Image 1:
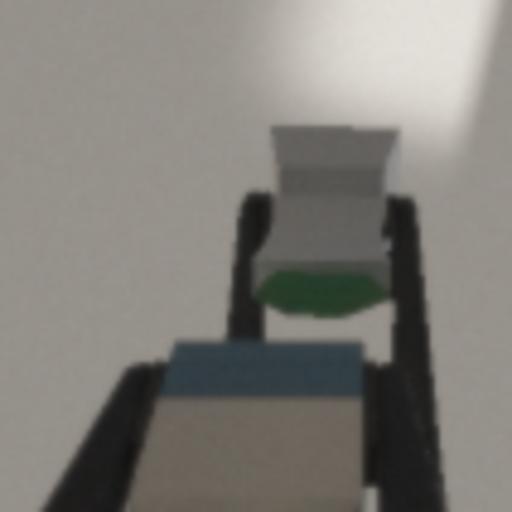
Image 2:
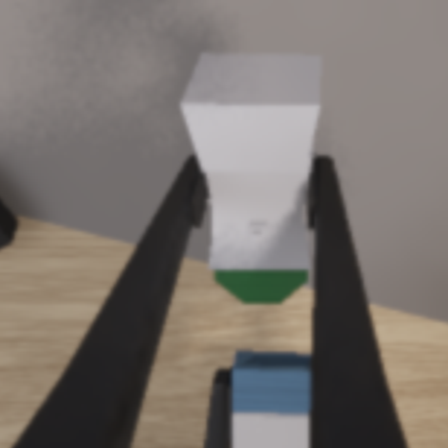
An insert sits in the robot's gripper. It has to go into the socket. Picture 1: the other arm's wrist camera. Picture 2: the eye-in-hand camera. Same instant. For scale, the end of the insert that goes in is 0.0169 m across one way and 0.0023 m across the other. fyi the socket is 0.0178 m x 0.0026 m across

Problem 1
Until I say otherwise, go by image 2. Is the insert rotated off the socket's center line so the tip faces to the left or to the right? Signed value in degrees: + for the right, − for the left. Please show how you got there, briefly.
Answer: Tip at (262, 302)
30 mm back along its center line: (258, 162)
If it were straight, that would be at (263, 160)
The difference has a component of 4.6 px to the left
At about 5.96 px/mm, that's 4.6 / 5.96 = 0.8 mm
Its rear end leans asin(0.8 / 30) = 2° that way, so its tip points to the right
So: 2

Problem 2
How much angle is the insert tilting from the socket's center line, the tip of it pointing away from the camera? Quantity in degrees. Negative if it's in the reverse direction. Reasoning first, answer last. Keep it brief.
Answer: If it were straight, the insert would be seen about 49° from end-on
It's seen about 48° from end-on
Its rear end leans 49 - 48 = 1° nearer to the camera, so its tip points further from the camera
So: 1

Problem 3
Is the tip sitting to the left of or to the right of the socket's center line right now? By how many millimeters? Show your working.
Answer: Tip at (262, 302), socket at (286, 361)
Gap along the axis ≈ 17.1 mm
Pushed straight in, it lands at (262, 373)
Its miss has a component of 24.1 px to the left
Scale that way ≈ 5.12 px/mm
Offset = 24.1 / 5.12 = 4.7 mm
So: Left, 4.7 mm

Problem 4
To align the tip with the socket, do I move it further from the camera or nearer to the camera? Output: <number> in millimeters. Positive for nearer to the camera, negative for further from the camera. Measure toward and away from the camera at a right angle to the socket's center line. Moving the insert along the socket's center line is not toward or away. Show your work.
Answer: Tip at (262, 302), socket at (286, 361)
Gap along the axis ≈ 17.1 mm
Pushed straight in, it lands at (262, 373)
Its miss has a component of 12.3 px nearer to the camera
Scale that way ≈ 3.94 px/mm
Offset = 12.3 / 3.94 = 3.1 mm
So: -3.1
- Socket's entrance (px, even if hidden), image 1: (270, 361)
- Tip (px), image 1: (317, 314)
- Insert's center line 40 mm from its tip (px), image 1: (333, 195)
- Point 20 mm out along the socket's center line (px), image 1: (281, 279)
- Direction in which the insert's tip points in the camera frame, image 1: [-0.02, 0.36, -0.93]
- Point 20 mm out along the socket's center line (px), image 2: (288, 278)
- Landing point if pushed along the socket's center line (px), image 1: (311, 388)

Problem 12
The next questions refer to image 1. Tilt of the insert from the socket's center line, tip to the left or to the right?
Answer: Left

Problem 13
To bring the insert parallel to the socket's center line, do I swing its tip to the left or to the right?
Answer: Right
